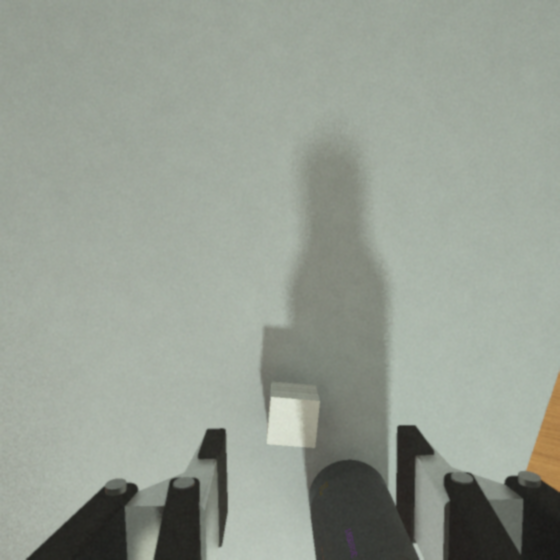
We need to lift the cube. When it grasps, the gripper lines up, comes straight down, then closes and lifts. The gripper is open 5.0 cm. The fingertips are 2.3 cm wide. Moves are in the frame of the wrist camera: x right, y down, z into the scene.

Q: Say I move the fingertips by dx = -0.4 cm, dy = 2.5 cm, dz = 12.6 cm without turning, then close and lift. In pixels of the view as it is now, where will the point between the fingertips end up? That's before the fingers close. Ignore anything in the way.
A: (289, 422)

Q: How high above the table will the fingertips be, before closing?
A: 1.6 cm

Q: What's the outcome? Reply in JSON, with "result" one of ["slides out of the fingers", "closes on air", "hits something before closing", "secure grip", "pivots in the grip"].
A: {"result": "secure grip"}
